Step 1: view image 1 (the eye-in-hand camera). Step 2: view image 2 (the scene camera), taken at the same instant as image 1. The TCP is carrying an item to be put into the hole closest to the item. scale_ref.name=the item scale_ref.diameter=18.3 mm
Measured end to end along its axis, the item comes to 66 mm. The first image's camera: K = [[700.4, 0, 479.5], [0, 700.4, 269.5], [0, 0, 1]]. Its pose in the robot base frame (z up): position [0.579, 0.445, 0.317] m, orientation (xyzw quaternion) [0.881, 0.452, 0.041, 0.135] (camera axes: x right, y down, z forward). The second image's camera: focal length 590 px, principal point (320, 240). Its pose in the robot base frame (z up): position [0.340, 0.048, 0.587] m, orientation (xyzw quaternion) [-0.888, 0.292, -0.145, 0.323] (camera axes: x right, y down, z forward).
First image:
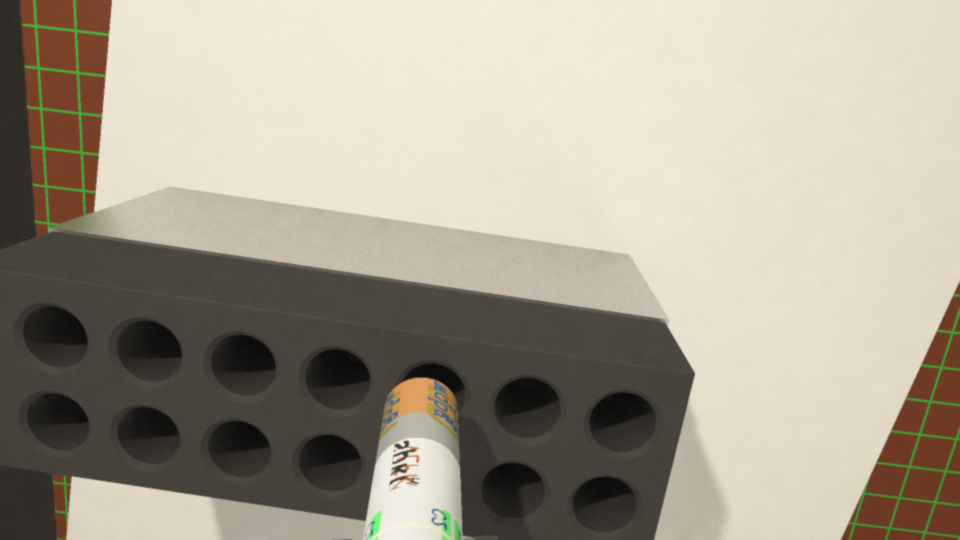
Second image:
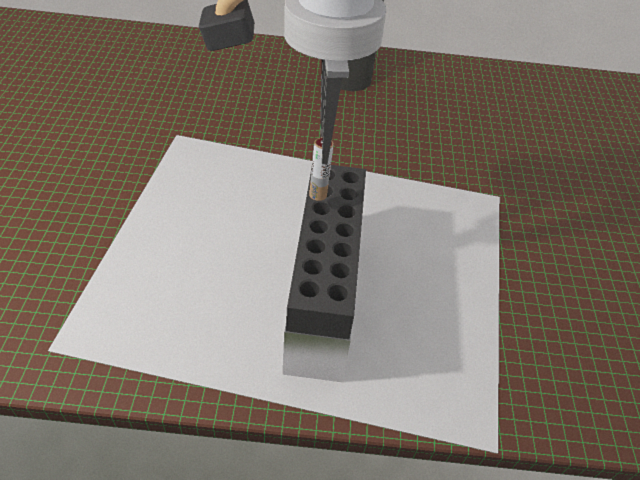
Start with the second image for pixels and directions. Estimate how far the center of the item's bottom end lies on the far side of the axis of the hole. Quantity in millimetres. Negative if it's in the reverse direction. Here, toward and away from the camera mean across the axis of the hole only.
-1.0

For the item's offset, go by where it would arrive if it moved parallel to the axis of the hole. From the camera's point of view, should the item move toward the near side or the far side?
Toward the far side.

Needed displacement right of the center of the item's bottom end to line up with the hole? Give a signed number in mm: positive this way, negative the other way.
5.2

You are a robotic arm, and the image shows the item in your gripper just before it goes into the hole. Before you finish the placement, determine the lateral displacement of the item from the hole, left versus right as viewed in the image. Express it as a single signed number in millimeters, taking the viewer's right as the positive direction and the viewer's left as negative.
-5.2 mm

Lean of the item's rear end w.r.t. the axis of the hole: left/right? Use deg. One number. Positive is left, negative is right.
-1

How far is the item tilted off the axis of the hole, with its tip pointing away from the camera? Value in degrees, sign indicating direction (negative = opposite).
-6

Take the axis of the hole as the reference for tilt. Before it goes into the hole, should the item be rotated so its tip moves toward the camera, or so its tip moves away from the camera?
It should be rotated so its tip moves away from the camera.
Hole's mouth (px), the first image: (431, 396)
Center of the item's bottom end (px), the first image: (421, 409)
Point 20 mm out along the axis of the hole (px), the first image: (422, 432)
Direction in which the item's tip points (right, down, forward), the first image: [-0.05, -0.30, 0.95]
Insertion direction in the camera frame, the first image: [0.05, -0.28, 0.96]
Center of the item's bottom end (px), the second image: (318, 195)
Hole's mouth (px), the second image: (321, 207)
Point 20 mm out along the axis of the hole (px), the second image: (323, 193)
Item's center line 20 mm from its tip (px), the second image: (319, 179)
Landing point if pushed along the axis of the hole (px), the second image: (316, 207)
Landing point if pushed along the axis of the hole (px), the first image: (429, 379)
